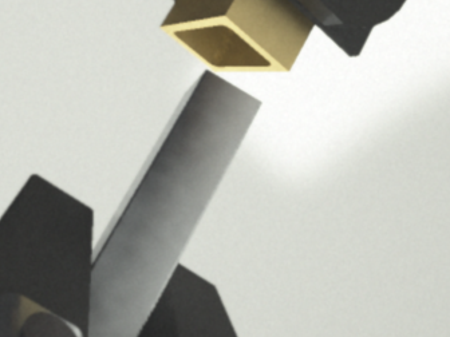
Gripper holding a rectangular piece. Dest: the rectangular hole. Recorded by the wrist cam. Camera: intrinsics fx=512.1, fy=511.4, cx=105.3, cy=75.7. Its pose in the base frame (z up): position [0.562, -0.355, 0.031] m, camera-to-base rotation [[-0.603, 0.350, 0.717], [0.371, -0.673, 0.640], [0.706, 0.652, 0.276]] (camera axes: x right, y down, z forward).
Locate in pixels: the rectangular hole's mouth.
[219, 48]

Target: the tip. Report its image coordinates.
[220, 97]

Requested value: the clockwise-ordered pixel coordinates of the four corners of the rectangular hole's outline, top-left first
[170, 31], [225, 23], [275, 66], [213, 67]

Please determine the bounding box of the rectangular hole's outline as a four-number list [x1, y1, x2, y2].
[170, 23, 275, 67]

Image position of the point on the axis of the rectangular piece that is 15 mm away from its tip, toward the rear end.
[158, 207]

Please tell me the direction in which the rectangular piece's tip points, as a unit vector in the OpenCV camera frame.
[0.52, -0.81, 0.27]

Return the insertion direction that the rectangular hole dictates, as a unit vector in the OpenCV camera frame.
[0.52, -0.83, 0.21]

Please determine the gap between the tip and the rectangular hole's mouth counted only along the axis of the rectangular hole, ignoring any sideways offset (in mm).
7

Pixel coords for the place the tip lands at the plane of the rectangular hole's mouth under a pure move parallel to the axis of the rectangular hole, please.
[248, 48]

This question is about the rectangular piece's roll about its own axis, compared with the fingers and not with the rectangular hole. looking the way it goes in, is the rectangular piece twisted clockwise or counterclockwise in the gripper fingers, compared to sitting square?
counterclockwise

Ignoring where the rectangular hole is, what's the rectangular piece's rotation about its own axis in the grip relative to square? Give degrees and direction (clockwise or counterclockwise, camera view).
13° counterclockwise

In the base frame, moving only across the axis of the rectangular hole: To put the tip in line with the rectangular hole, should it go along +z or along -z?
-z

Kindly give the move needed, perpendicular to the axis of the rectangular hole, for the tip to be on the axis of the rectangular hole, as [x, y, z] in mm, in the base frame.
[4.8, 2.4, -0.7]

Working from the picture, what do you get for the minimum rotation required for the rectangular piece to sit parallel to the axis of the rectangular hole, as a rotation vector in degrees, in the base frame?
[-2, 0, 3]

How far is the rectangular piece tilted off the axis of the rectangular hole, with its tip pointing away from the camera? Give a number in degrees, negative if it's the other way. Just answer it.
4

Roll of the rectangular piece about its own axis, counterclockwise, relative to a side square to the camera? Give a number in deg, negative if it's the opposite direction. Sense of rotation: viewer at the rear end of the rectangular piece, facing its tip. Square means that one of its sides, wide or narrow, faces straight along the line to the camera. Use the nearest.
-7

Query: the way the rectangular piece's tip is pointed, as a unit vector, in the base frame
[-0.40, 0.91, -0.08]

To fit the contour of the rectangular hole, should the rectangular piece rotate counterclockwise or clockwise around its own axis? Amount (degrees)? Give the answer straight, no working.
24 deg clockwise

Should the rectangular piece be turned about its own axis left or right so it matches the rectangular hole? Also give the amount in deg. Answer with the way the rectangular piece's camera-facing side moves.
24 deg right

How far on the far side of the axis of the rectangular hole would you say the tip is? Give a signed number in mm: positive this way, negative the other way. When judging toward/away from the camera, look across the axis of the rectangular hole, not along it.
-4

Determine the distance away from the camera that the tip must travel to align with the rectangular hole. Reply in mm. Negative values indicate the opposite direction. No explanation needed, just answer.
4
